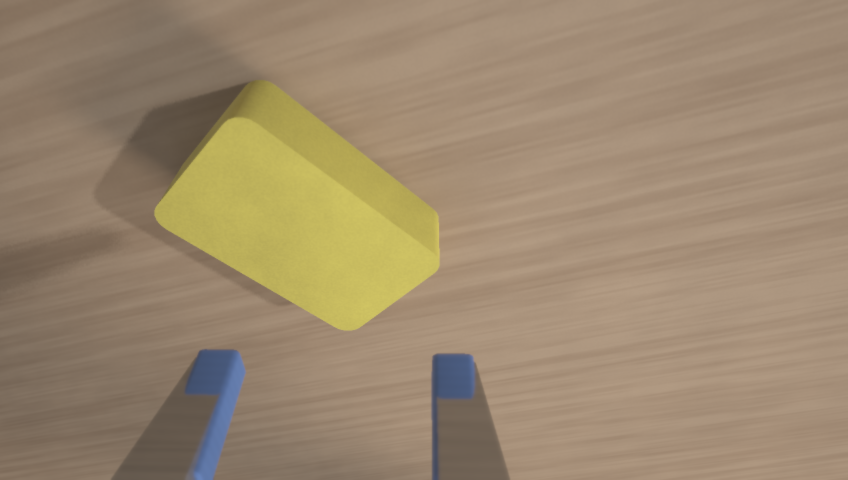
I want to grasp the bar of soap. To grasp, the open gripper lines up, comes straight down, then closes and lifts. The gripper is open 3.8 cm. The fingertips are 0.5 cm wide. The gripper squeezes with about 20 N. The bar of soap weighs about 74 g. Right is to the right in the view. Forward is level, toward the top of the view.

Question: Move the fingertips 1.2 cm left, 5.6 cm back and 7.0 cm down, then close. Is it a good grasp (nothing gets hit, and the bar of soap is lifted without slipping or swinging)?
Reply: No

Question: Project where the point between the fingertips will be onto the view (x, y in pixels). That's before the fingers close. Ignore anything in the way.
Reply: (346, 299)

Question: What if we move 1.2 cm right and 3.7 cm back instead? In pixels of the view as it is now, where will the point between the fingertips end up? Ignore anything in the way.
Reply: (400, 454)

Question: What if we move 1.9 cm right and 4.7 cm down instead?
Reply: (432, 218)

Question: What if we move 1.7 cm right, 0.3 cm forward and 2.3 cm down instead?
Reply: (422, 273)

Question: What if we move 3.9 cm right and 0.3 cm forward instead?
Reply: (532, 355)

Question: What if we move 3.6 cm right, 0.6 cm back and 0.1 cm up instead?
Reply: (513, 387)

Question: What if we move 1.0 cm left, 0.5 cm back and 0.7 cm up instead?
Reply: (286, 406)

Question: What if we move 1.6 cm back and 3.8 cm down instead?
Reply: (361, 283)
